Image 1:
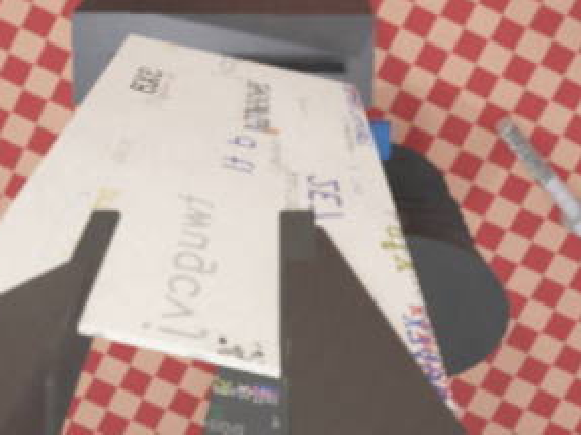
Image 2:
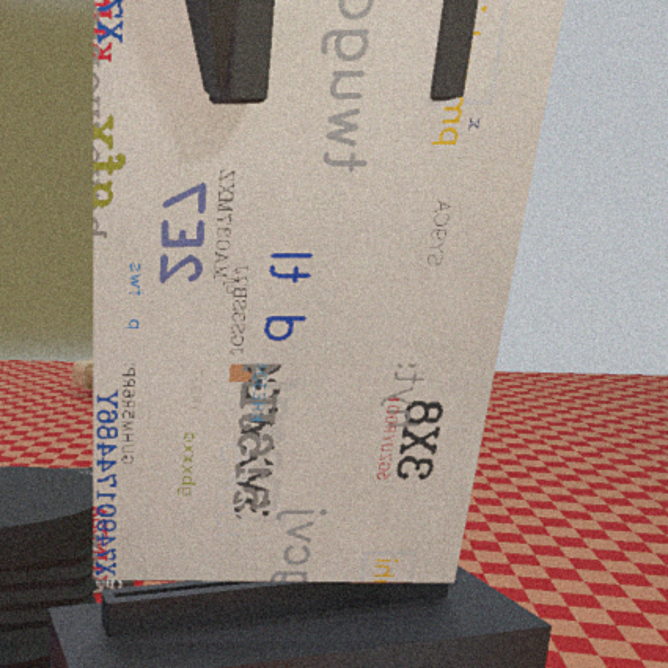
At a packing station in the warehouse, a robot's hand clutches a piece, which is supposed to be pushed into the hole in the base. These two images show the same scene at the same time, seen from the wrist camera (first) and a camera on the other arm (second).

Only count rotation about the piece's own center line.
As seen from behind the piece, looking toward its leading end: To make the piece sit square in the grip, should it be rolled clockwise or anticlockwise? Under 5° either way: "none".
anticlockwise

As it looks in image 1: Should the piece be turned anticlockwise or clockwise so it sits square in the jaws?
anticlockwise

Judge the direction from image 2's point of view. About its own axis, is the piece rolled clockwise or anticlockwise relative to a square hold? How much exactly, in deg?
12.8° clockwise

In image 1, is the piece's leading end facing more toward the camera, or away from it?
away

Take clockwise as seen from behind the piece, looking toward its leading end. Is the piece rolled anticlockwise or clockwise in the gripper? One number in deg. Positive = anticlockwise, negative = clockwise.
-12.8
